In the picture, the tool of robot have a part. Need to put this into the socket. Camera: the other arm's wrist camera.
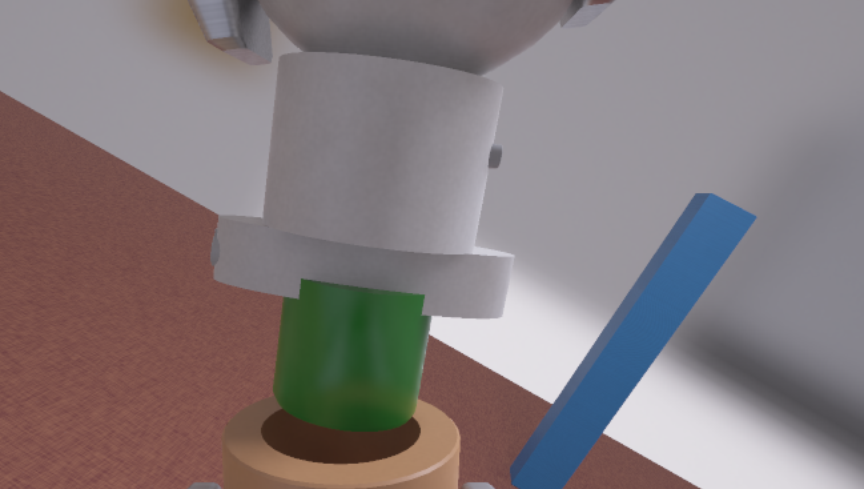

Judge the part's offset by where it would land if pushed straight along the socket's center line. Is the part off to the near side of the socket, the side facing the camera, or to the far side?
far
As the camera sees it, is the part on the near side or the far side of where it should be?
the far side
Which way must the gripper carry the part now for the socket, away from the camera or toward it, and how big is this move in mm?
Toward the camera, 6.1 mm.
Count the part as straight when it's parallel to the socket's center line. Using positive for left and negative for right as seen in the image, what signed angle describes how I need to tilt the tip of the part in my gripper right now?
-8°
